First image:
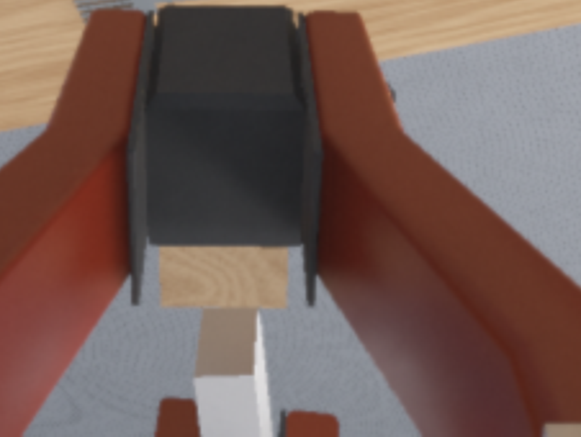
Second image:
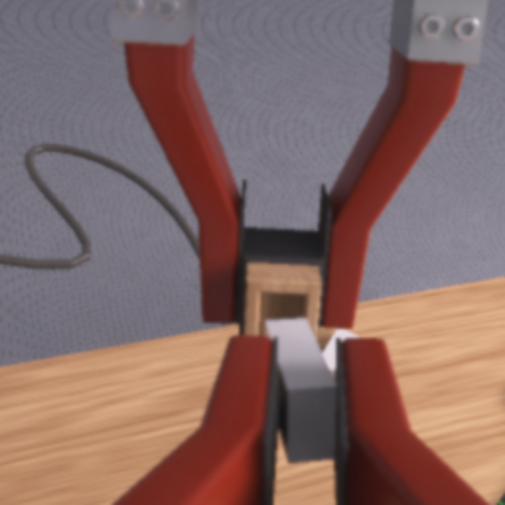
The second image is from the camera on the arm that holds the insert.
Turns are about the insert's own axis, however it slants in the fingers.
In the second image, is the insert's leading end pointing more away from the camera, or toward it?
Away
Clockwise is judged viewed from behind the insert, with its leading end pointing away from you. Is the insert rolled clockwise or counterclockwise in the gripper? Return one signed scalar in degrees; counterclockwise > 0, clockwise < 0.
1
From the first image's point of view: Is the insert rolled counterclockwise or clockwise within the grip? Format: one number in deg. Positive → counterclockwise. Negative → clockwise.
-1
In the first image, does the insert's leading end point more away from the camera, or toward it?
Toward
